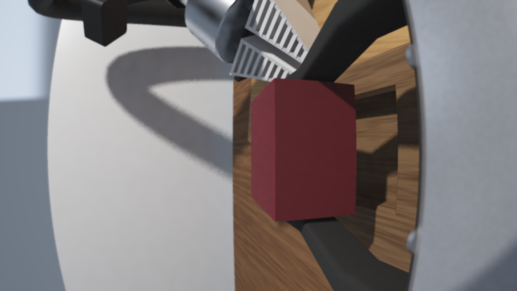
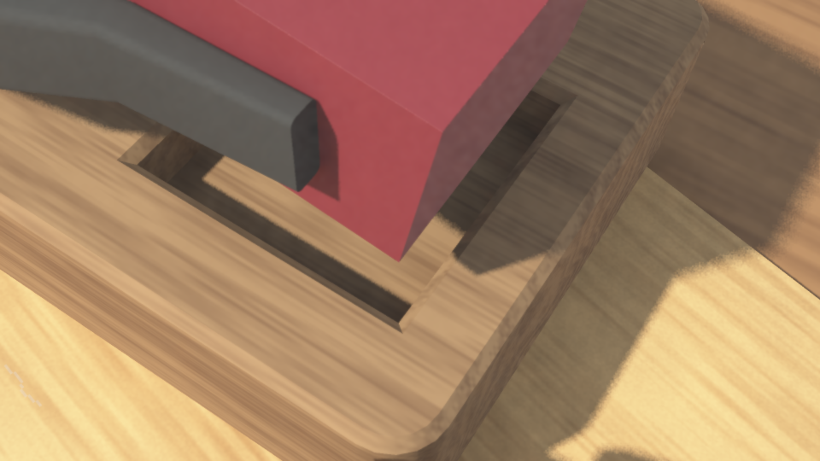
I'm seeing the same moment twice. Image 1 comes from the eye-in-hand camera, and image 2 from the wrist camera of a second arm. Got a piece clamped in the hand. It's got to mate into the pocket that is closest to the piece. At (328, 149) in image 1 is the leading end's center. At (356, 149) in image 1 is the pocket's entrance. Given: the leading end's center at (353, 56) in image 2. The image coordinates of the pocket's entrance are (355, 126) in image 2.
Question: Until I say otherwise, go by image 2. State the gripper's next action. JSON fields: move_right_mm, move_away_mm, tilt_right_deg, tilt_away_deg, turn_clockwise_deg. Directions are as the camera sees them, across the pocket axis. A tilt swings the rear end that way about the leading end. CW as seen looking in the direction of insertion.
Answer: {"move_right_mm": 0.2, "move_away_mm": 0.3, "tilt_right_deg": -7, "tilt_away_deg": 4, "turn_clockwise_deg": 0}
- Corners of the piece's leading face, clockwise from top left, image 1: (307, 104), (354, 84), (355, 214), (308, 194)
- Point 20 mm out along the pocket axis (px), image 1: (324, 150)
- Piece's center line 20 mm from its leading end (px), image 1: (287, 149)
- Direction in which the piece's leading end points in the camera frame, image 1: [0.98, 0.00, 0.19]
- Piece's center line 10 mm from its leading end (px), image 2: (360, 13)
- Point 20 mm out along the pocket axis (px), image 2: (354, 44)
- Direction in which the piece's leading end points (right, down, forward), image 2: [-0.16, 0.47, 0.87]
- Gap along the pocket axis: 17.7 mm
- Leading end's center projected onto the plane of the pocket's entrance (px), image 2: (354, 127)
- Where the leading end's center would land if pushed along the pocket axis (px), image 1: (356, 149)
